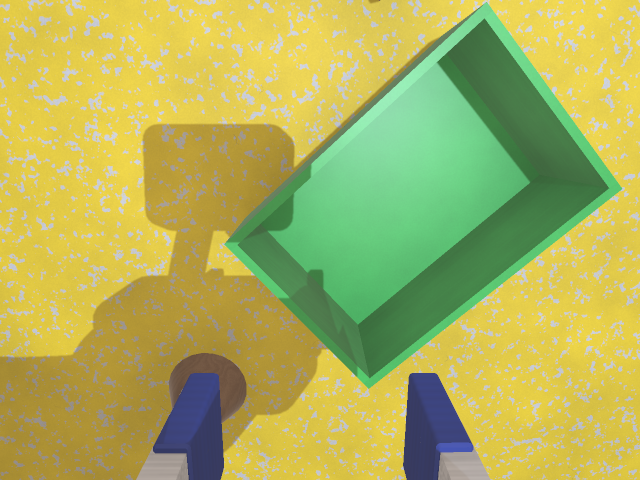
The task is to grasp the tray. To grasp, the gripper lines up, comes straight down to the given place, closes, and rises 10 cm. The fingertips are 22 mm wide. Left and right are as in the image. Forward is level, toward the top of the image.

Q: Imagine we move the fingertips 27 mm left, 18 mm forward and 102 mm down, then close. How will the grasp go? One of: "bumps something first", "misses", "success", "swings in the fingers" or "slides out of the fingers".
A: success

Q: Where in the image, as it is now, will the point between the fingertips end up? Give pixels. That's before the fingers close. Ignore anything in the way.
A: (253, 238)

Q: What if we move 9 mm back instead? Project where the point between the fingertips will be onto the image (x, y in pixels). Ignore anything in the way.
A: (314, 455)

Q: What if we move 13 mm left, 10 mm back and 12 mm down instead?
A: (266, 422)

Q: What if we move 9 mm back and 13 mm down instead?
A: (314, 416)
